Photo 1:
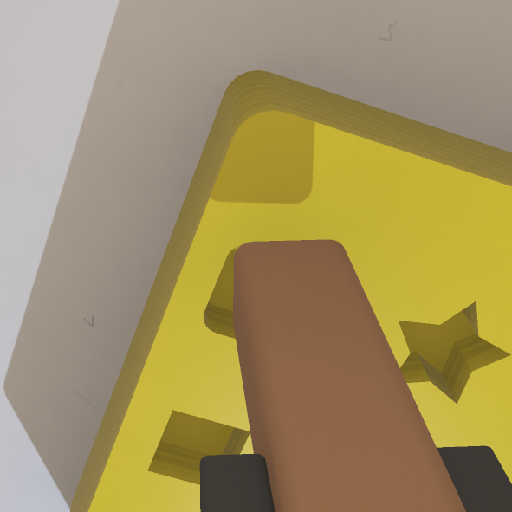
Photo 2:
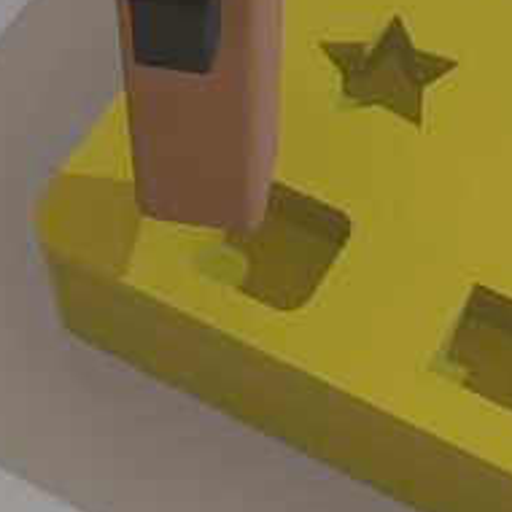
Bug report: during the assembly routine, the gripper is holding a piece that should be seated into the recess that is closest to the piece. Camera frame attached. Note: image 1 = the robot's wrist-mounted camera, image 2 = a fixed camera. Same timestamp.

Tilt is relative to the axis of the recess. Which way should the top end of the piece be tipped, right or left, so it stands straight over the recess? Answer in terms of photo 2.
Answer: It should be tipped left.

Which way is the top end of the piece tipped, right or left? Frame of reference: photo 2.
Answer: It's tipped right.

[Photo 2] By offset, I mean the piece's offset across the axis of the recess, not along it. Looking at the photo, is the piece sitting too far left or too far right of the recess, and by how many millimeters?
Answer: Too far left, 9.8 mm

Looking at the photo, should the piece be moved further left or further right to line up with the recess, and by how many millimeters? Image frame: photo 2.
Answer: Further right, 9.8 mm

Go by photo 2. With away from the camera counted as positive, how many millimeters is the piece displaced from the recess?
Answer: 4.9 mm

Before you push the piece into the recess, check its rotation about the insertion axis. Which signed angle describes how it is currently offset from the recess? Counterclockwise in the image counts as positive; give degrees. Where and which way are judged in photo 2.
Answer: +20°

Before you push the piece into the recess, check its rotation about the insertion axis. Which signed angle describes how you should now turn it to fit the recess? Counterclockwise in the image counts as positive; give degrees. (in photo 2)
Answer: -20°
